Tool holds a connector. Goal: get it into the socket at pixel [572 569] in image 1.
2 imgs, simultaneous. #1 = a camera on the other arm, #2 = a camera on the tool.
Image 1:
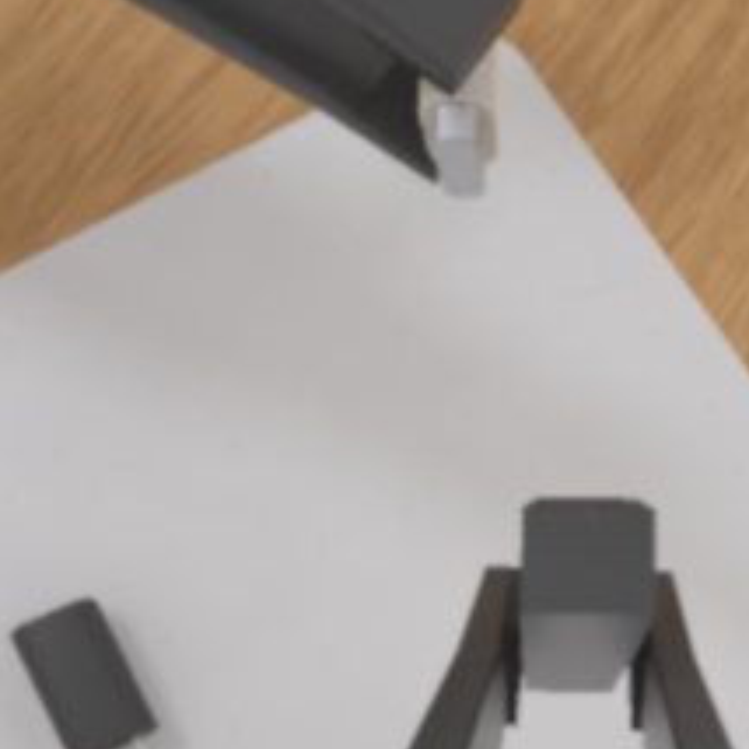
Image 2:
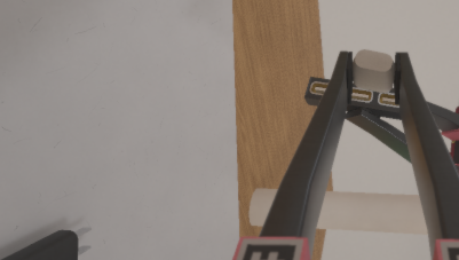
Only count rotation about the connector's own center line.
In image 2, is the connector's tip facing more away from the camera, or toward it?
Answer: away
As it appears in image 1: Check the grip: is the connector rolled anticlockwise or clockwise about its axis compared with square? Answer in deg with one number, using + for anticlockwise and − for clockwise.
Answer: 12
